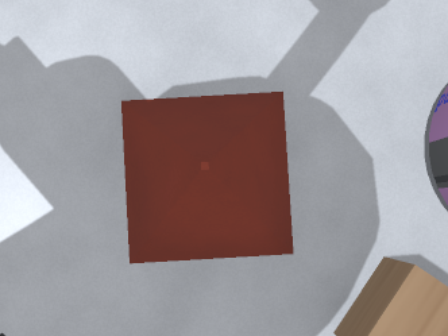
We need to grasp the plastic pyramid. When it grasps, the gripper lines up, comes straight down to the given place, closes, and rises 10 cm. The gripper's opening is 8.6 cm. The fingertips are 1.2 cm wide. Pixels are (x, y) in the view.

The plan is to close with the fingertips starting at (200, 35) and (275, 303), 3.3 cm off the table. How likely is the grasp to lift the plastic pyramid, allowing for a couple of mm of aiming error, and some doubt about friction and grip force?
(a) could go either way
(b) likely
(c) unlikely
a
